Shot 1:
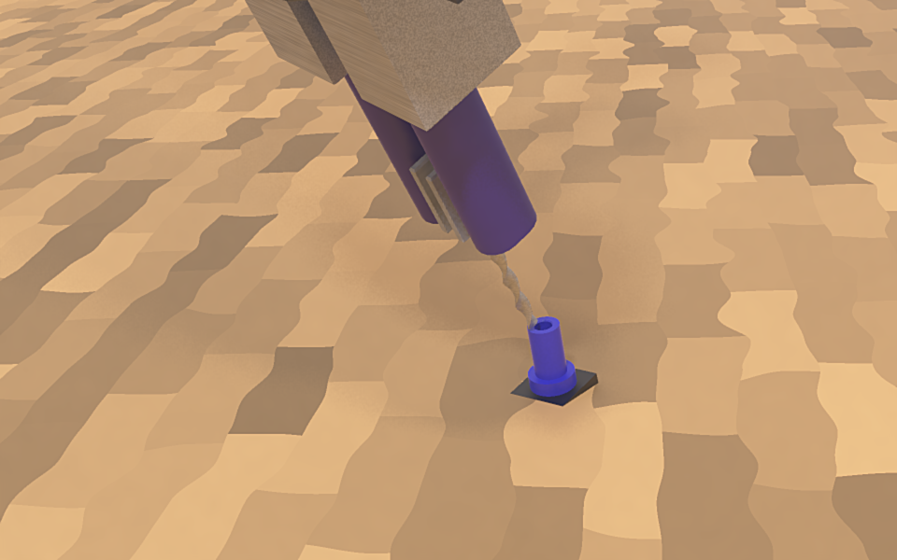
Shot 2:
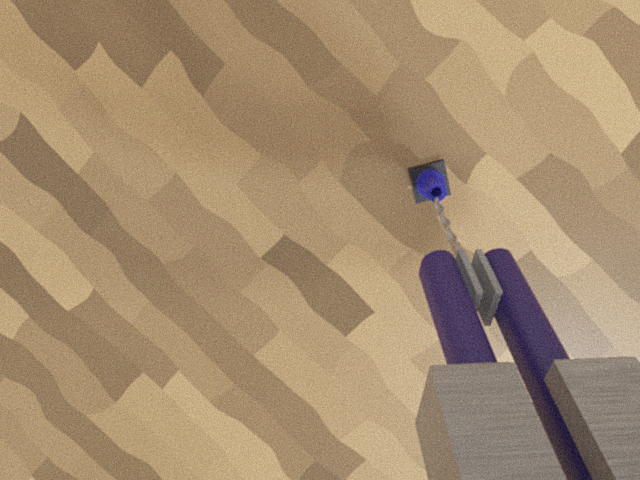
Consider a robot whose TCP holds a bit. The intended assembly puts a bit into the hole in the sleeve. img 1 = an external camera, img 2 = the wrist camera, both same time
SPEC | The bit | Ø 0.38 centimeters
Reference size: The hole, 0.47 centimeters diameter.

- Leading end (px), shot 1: (532, 324)
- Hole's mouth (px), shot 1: (543, 325)
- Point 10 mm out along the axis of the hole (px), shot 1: (537, 292)
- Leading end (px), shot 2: (436, 200)
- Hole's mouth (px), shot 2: (436, 192)
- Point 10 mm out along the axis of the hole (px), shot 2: (440, 198)
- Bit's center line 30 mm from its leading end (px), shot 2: (455, 245)
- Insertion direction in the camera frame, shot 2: [0.06, -0.35, 0.93]
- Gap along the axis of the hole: 0.18 cm
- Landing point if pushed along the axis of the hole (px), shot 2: (435, 199)
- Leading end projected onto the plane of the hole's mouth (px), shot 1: (533, 330)
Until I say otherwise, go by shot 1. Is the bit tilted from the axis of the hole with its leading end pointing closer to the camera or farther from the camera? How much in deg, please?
Farther, 17°
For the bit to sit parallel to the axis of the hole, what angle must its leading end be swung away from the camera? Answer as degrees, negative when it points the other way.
-17
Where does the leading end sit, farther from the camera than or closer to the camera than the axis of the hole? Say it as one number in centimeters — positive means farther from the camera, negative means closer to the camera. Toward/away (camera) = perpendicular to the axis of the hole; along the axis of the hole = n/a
-0.17
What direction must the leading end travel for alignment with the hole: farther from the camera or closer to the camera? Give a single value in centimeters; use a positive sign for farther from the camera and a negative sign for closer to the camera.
+0.17
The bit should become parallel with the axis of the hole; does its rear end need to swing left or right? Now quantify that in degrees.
Right, 12°
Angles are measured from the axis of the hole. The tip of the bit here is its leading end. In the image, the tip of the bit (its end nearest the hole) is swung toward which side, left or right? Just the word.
right
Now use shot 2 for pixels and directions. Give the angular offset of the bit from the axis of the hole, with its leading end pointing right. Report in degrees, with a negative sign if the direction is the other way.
-7
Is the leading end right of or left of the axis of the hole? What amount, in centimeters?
Left, 0.02 cm
